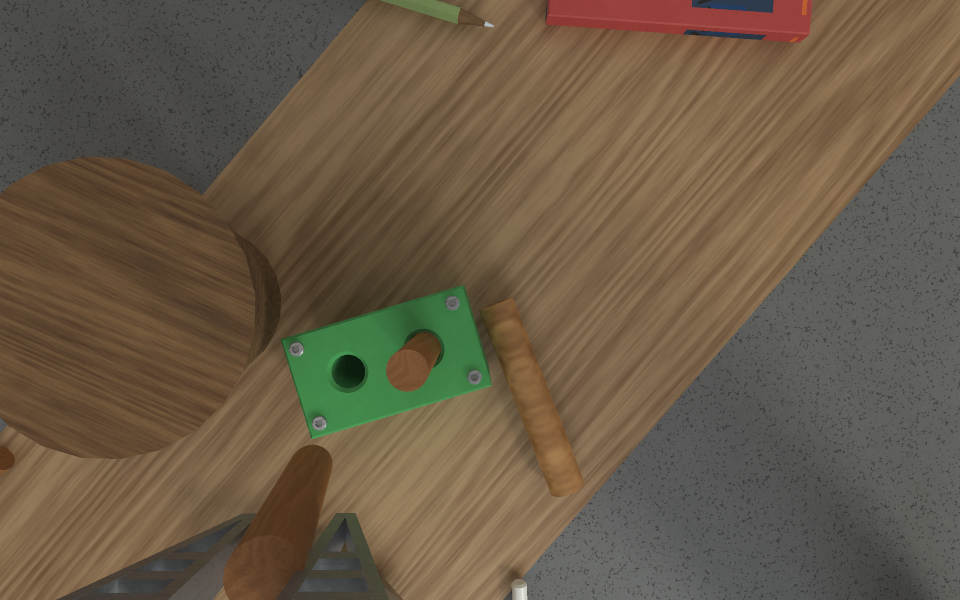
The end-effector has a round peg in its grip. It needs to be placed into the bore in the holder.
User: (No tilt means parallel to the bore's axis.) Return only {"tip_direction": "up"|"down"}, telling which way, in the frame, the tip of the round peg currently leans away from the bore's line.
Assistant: {"tip_direction": "down"}

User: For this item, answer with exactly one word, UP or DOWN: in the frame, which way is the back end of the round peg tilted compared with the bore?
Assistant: UP

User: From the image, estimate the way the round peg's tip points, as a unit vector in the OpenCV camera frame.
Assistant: [-0.21, 0.07, 0.97]

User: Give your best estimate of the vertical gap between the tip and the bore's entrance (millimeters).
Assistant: 45.5 mm

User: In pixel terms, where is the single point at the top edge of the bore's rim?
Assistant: [347, 355]

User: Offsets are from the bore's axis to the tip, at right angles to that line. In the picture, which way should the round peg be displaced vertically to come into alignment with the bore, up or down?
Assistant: Up

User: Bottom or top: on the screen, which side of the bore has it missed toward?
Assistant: bottom

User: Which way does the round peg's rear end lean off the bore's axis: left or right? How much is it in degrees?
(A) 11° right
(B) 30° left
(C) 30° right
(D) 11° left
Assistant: A

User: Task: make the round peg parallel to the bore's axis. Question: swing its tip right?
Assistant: Yes

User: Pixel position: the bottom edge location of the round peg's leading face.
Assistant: [311, 486]

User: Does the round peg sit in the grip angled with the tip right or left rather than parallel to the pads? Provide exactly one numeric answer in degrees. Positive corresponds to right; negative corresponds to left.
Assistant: -11

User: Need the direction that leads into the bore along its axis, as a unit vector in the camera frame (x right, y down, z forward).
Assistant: [-0.01, -0.03, 1.00]

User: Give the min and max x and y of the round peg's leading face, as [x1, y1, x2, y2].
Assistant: [289, 444, 332, 486]

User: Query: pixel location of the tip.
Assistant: [311, 465]

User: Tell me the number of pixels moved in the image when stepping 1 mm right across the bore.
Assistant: 2.6

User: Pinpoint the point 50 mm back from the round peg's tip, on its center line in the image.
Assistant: [287, 521]

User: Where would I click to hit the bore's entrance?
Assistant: [347, 372]

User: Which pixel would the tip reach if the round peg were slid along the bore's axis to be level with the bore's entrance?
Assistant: [347, 425]
